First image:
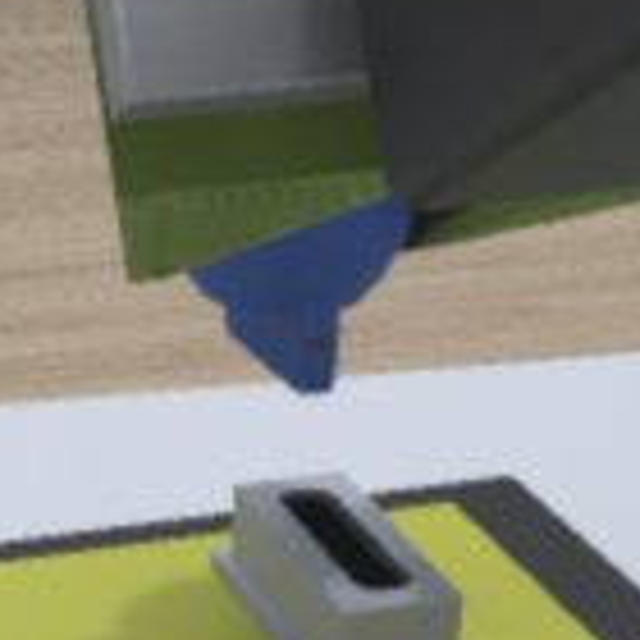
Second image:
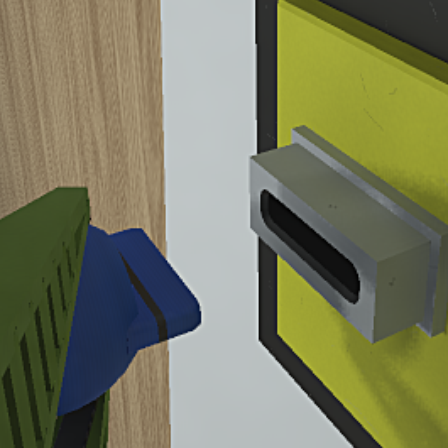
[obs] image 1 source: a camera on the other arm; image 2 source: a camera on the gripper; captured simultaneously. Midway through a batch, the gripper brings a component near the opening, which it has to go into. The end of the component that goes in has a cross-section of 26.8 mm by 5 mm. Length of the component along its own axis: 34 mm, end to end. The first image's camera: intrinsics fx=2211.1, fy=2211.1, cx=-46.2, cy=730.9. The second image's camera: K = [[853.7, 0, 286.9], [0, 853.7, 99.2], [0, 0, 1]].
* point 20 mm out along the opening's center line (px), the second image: (197, 283)
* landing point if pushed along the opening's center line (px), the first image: (268, 505)
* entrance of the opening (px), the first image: (343, 537)
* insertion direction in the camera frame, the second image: [0.84, -0.22, 0.49]

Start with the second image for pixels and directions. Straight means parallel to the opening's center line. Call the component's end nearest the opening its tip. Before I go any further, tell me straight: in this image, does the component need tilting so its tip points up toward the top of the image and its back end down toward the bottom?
Yes
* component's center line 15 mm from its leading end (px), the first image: (284, 241)
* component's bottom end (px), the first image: (277, 359)
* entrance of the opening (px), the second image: (306, 243)
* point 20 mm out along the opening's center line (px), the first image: (355, 387)
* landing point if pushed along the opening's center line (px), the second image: (270, 237)

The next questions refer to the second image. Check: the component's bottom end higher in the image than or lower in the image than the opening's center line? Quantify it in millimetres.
higher, 3.0 mm

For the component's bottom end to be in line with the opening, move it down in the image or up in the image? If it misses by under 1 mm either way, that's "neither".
down
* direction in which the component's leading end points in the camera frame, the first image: [0.02, 0.87, 0.49]
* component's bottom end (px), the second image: (168, 273)

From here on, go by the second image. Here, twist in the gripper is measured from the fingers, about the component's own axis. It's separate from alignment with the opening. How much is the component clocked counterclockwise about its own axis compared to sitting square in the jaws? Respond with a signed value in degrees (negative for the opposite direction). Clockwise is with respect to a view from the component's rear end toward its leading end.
0

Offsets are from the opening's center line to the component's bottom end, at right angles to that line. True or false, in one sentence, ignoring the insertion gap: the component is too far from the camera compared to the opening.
True, it is too far from the camera.
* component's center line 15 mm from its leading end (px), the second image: (80, 301)

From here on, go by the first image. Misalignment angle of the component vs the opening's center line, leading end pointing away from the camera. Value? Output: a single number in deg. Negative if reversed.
-2
